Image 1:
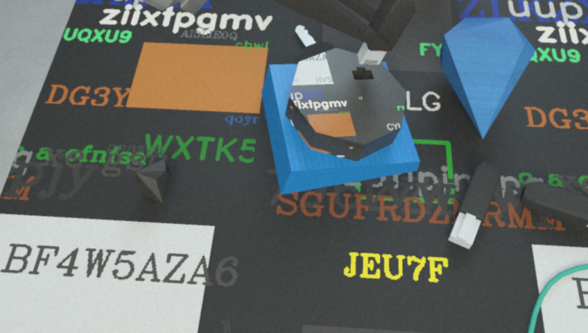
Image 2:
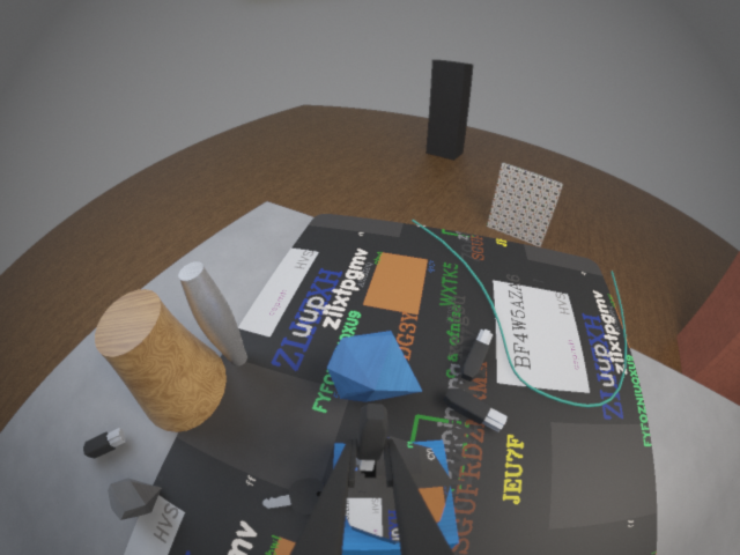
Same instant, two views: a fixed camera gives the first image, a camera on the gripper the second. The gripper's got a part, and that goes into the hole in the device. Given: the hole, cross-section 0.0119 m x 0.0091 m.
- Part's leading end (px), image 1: (368,59)
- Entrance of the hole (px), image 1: (362,74)
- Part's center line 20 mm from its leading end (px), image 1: (381,36)
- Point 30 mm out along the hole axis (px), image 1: (377,36)
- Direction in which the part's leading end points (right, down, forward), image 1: [-0.25, 0.45, 0.86]
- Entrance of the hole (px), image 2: (370,469)
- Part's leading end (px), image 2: (366,461)
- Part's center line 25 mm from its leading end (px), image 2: (370,440)
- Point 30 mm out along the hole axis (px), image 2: (370,448)
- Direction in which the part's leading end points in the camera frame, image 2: [-0.09, 0.86, 0.50]
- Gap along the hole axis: 10 mm
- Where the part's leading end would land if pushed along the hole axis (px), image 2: (366,467)
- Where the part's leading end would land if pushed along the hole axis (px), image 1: (363,71)
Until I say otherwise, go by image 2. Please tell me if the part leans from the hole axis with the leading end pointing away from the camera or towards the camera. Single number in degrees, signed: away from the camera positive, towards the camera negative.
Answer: -3.3
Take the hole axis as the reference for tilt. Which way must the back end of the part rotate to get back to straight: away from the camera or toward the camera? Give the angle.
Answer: Toward the camera, 3.3°
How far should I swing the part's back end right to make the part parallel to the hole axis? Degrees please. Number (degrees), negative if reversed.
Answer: -5.5
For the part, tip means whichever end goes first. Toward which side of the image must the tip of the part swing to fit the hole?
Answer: Right
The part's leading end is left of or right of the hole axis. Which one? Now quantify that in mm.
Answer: 2 mm left
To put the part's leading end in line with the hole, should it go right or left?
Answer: Right
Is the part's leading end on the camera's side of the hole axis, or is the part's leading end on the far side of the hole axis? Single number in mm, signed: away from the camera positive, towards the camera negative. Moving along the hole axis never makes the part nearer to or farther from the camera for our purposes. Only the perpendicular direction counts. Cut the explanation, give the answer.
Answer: 1
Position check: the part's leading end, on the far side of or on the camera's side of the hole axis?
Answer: Far side
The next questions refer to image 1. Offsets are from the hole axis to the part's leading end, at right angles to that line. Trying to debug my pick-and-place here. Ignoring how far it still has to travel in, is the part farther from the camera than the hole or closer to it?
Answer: Farther
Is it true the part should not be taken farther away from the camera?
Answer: Yes
